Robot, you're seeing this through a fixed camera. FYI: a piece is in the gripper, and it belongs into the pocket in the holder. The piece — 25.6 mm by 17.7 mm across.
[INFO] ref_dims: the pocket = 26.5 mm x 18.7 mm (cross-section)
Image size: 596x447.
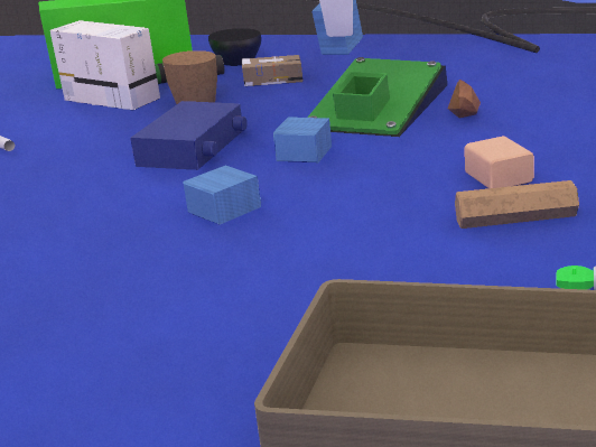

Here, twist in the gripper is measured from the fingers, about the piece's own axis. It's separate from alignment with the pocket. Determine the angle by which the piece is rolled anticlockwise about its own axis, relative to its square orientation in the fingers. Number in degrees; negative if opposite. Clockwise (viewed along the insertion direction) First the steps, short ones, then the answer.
Across its leading end, its midline runs from [330, 46] to [354, 46]
Square in the fingers, that would run from [329, 48] to [355, 45]
So it's rolled about 18° clockwise
=> -18

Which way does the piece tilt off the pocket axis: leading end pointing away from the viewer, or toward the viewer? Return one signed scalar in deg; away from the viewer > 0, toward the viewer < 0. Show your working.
Leading end at [342, 46]
10 mm back along its center line: [339, 31]
If it were straight, that would be at [340, 31]
The difference has a component of 0.1 px away from the viewer
At about 0.63 px/mm, that's 0.1 / 0.63 = 0.2 mm
Its back end leans asin(0.2 / 10) = 1° that way, so its leading end points toward the viewer
=> -1

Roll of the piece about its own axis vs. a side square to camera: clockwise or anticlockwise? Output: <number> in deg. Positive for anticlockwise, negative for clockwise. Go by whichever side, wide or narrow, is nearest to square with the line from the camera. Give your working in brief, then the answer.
Across its leading end, its midline runs from [330, 46] to [354, 46]
Square to the camera, that would run from [329, 49] to [355, 44]
So it's rolled about 25° clockwise
=> -25

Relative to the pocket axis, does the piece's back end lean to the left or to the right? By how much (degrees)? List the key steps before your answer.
Leading end at [342, 46]
10 mm back along its center line: [339, 31]
If it were straight, that would be at [340, 31]
The difference has a component of 0.9 px to the left
At about 1.66 px/mm, that's 0.9 / 1.66 = 0.5 mm
Its back end leans asin(0.5 / 10) = 3° that way, so its leading end points to the right
=> left, 3°

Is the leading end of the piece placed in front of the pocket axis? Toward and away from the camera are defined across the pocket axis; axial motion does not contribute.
yes

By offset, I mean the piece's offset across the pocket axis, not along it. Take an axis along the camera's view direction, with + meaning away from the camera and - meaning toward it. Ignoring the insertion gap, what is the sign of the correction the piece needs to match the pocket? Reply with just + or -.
+
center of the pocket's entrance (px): [360, 83]
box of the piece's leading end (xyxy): [323, 38, 361, 54]
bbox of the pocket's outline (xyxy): [338, 73, 380, 93]
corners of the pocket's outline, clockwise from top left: [353, 73], [380, 75], [367, 93], [338, 91]
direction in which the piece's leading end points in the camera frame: [0.10, 0.82, 0.56]
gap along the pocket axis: 29.0 mm
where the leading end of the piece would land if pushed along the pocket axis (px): [348, 89]
